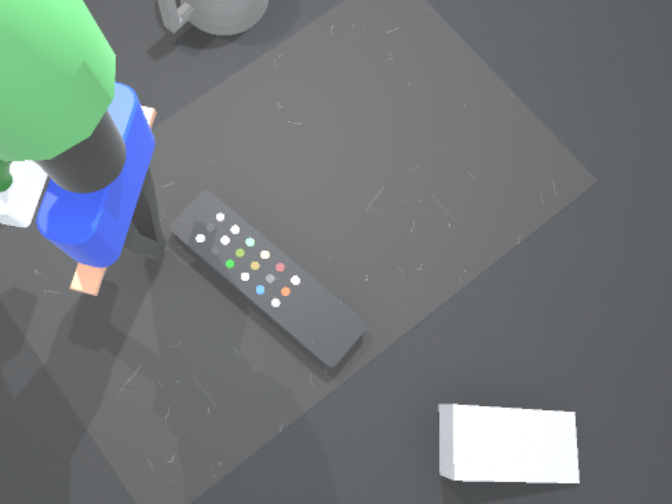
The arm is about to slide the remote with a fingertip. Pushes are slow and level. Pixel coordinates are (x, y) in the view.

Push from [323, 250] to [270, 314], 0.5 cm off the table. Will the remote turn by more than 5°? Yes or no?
Yes
